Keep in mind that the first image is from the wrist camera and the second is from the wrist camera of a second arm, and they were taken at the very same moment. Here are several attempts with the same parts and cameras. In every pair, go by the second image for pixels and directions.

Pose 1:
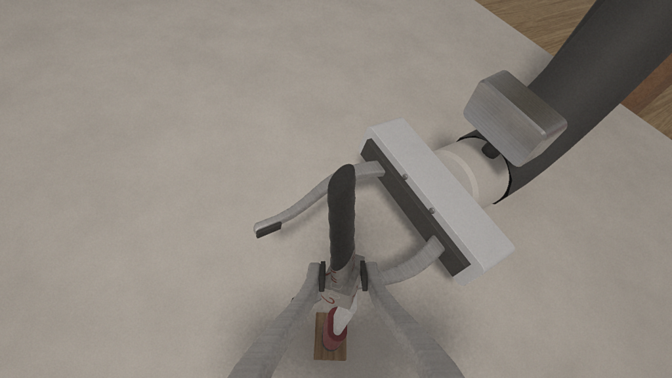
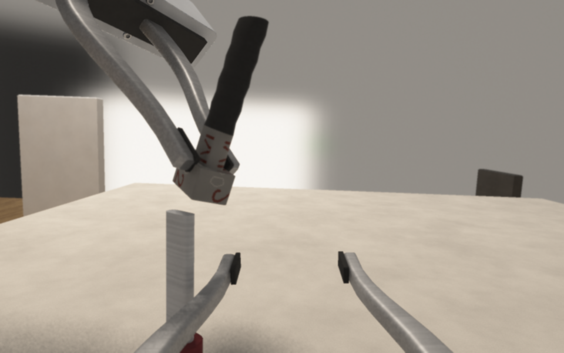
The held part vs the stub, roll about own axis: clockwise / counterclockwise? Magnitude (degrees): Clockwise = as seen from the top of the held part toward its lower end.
Clockwise, 20.8°
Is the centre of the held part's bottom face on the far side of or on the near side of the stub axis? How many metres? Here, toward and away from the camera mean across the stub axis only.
Far side, 0.0007 m
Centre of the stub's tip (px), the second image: (180, 212)

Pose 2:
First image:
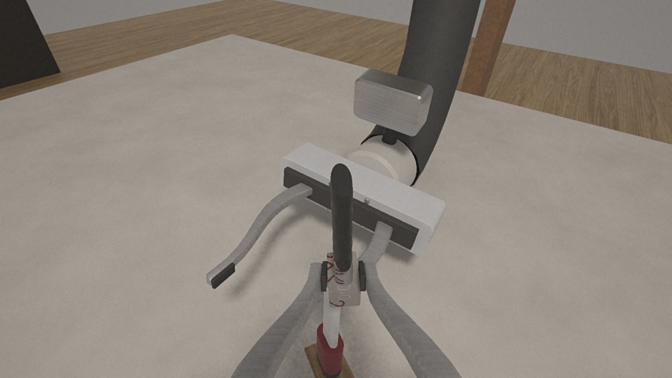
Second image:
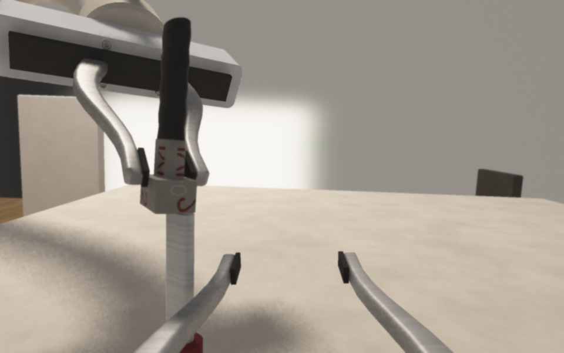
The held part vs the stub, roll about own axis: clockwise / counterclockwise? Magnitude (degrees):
Clockwise, 21.8°
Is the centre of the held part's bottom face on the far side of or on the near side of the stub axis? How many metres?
Near side, 0.0010 m
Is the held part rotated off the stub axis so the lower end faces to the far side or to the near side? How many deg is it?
Near side, 2.3°
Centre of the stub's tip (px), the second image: (180, 212)
